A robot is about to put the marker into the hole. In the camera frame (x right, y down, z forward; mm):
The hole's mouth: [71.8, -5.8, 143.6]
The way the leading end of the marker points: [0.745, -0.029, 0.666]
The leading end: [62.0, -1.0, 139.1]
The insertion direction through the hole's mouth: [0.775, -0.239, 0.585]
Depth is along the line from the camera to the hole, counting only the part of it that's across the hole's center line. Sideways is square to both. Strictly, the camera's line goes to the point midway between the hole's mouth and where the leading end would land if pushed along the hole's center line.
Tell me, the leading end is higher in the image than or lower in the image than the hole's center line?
lower
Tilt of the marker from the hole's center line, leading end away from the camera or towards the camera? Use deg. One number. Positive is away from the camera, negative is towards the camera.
9.1
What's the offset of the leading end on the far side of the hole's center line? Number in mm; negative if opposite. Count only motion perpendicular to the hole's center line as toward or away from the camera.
3.0
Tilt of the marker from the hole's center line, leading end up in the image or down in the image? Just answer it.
down
